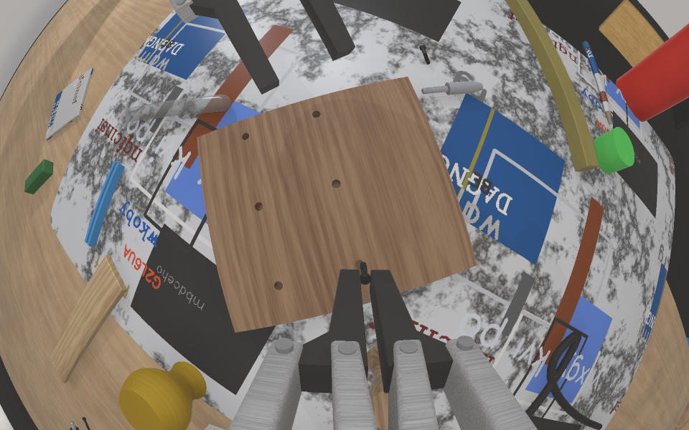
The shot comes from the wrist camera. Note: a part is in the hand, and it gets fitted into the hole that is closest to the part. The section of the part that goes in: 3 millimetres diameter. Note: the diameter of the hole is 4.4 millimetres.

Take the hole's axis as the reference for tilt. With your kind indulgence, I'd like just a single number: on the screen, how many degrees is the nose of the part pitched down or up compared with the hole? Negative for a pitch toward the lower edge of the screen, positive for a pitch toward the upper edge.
+20.7°
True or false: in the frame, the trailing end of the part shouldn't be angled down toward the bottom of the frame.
True
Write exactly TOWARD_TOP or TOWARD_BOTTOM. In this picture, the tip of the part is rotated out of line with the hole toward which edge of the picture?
TOWARD_TOP
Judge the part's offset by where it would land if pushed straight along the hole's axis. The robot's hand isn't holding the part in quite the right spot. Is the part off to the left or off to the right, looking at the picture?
It's off to the right.
